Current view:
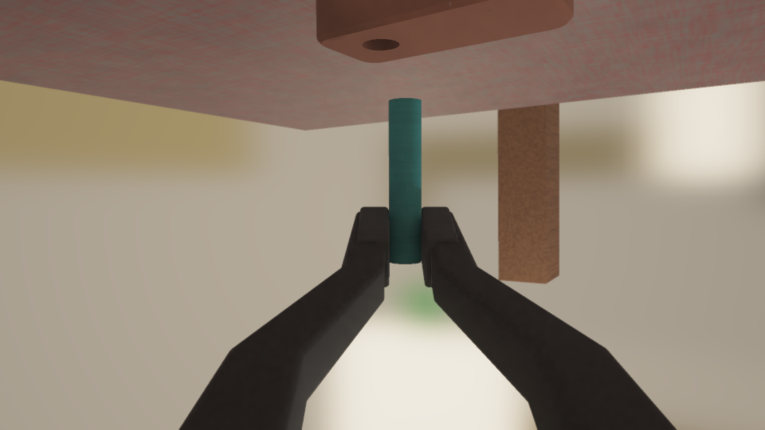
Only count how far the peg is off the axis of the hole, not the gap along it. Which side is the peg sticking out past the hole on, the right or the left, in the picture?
right
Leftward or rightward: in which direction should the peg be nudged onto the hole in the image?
Leftward
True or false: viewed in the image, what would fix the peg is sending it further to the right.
False
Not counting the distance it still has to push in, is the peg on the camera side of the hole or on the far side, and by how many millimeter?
On the camera side, 2.4 mm.
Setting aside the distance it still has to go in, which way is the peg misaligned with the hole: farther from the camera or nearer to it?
Nearer
